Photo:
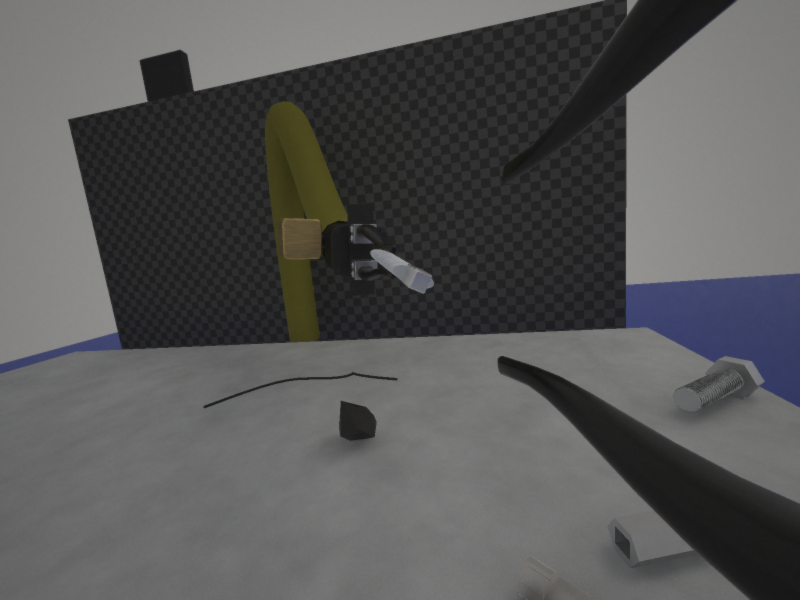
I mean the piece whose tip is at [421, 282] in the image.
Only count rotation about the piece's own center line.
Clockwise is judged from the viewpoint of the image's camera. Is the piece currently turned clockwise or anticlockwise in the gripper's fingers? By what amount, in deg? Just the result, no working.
24° clockwise

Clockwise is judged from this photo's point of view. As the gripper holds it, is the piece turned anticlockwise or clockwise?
clockwise

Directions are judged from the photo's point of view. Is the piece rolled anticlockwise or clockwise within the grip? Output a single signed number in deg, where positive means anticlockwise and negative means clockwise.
-24

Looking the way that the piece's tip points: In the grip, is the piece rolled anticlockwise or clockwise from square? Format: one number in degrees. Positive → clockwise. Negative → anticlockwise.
-24
